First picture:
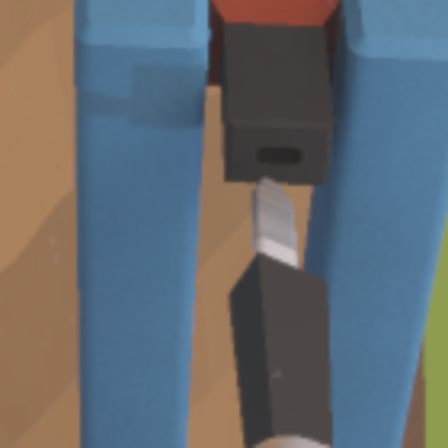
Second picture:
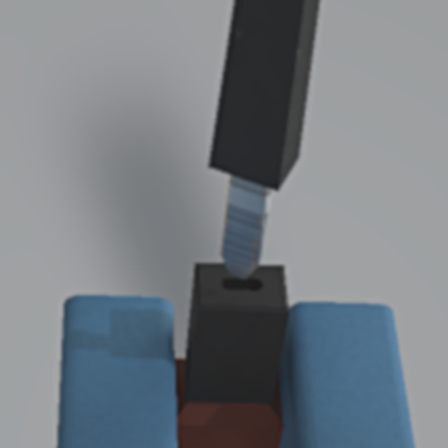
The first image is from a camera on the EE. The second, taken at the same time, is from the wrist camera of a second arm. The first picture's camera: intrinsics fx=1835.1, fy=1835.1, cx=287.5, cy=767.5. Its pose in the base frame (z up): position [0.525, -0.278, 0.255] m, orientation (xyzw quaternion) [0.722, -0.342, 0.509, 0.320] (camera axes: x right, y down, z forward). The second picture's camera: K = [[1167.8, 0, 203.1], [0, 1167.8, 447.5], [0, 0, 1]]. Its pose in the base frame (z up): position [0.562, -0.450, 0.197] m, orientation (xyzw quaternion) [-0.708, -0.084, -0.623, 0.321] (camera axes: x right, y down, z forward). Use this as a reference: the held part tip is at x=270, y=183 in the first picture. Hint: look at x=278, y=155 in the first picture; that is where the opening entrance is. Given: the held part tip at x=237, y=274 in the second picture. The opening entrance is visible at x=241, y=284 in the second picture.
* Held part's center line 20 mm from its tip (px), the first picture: x=281, y=345
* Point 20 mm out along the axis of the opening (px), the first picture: x=290, y=314
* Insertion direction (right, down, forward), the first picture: [-0.05, -0.82, 0.57]
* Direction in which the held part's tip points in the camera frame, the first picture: [-0.05, -0.82, 0.57]
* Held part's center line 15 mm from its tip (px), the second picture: x=256, y=146
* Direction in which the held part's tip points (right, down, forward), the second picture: [-0.08, 0.60, 0.80]
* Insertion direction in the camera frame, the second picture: [-0.08, 0.60, 0.80]
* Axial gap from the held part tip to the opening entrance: 2 mm
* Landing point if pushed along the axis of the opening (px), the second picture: x=235, y=292
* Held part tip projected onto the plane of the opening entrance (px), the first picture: x=269, y=166
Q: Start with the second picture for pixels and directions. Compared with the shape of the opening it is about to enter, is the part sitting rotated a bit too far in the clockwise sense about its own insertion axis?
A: Yes
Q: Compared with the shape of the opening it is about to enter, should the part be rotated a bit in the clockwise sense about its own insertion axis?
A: No
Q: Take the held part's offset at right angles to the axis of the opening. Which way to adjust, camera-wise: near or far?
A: Far.
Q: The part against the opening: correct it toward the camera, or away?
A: away
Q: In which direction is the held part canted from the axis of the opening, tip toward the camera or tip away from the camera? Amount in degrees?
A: 0°
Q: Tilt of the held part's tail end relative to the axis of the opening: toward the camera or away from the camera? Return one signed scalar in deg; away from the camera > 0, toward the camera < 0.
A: 0
